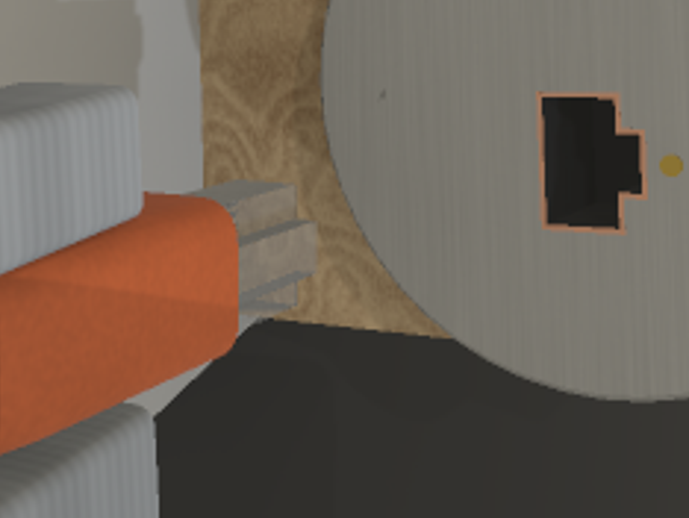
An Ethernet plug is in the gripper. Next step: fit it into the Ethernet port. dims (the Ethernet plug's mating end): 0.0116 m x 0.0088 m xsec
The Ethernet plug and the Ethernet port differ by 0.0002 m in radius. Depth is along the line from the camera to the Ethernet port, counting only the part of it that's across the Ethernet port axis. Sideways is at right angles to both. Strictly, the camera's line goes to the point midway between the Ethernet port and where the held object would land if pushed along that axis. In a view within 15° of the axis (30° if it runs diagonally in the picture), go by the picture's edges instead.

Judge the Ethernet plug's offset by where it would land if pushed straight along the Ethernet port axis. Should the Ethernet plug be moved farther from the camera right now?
No
